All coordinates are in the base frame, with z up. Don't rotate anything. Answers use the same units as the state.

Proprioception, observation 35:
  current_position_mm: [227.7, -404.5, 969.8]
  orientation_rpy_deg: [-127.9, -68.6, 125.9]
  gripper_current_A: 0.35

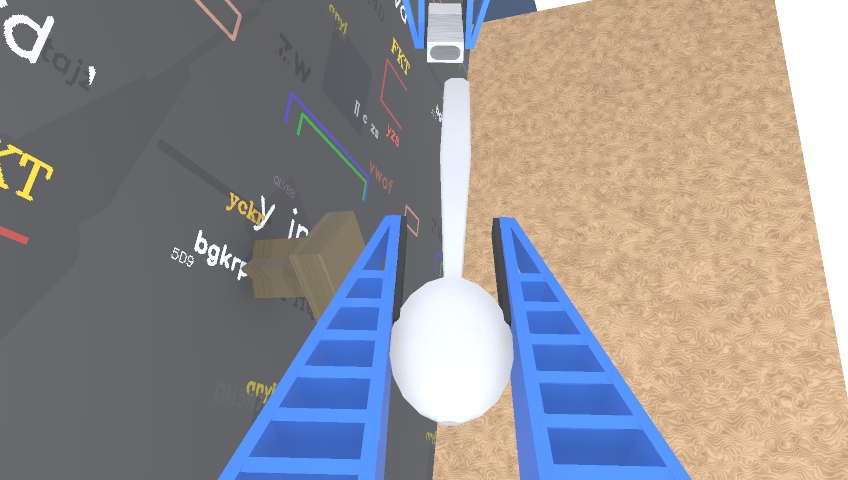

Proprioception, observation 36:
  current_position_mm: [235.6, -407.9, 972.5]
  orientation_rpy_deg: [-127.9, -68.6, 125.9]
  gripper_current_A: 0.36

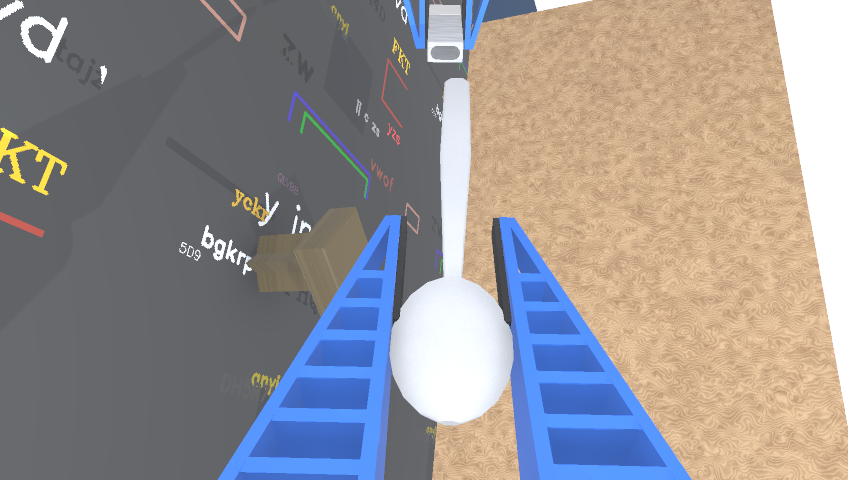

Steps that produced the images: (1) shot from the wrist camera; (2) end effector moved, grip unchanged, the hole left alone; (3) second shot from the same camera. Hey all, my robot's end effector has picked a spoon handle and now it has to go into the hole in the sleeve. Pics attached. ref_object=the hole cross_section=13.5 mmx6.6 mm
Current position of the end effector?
[235.6, -407.9, 972.5]

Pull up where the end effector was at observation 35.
[227.7, -404.5, 969.8]
